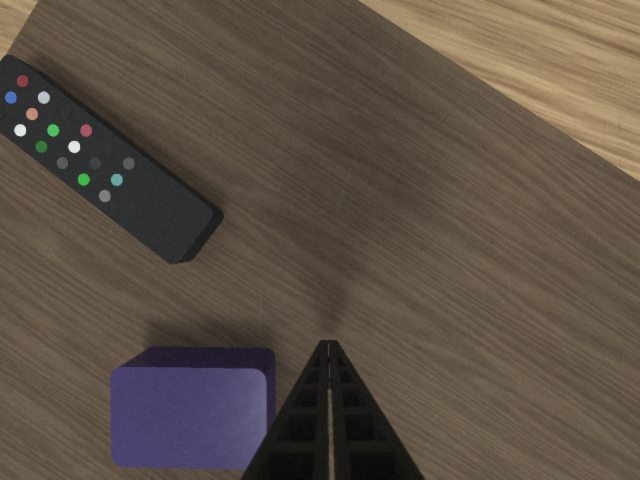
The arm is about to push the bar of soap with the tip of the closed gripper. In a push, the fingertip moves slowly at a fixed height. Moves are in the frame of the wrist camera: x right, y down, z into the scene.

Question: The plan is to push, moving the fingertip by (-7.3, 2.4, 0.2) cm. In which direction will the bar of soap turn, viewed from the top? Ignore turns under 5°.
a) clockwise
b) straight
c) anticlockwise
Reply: c

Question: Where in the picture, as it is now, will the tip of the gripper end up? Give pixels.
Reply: (209, 385)

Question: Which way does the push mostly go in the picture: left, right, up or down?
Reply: left
